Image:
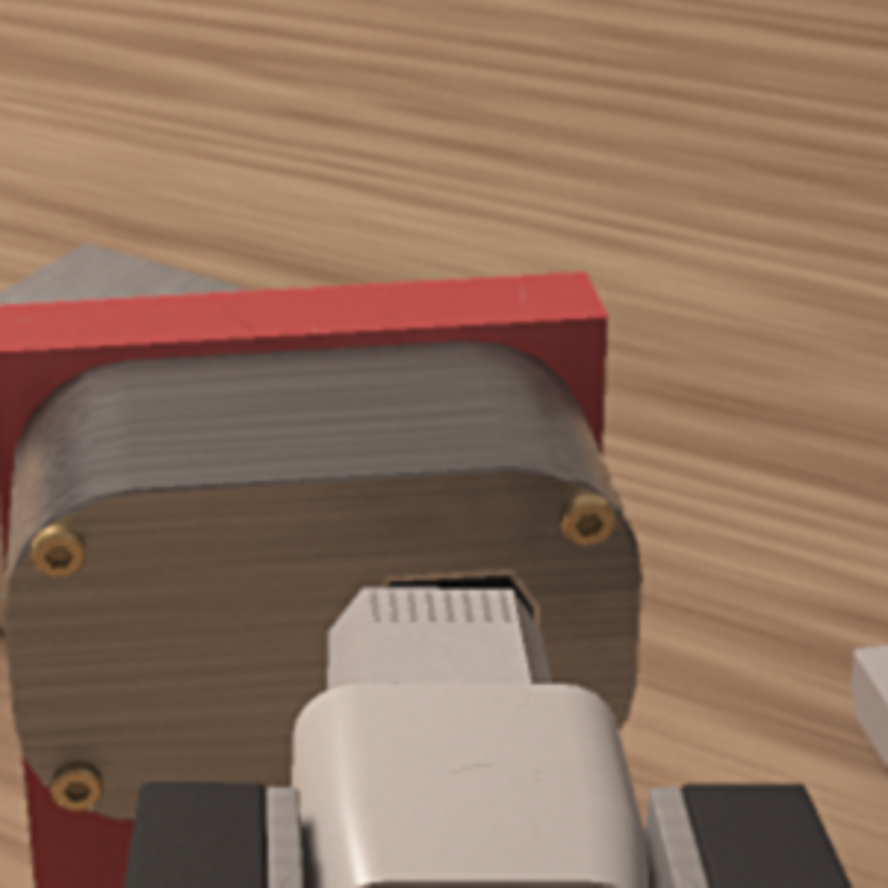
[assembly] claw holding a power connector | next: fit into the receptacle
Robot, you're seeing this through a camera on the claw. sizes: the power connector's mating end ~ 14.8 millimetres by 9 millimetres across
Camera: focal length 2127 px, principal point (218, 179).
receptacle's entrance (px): (449, 623)
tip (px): (434, 639)
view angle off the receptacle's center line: 36°
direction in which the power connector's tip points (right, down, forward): [0.00, -0.43, 0.90]
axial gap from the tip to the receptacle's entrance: 38 mm
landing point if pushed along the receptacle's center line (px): (371, 382)

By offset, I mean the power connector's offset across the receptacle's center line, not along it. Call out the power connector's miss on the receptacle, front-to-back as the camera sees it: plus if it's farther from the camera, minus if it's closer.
-26 mm

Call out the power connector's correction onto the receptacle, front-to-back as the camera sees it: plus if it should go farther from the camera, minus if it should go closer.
+26 mm

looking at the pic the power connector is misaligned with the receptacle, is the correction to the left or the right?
to the right

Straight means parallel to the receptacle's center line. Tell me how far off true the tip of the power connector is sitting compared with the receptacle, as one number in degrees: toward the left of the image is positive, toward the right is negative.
-3°

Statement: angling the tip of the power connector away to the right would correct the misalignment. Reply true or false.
false

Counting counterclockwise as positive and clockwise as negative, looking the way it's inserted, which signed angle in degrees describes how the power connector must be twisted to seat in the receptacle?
2°

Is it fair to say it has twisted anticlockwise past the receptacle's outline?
No

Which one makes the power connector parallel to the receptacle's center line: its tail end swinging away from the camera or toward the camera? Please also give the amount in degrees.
toward, 1°

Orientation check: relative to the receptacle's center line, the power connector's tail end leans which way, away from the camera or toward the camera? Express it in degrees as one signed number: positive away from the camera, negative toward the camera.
1
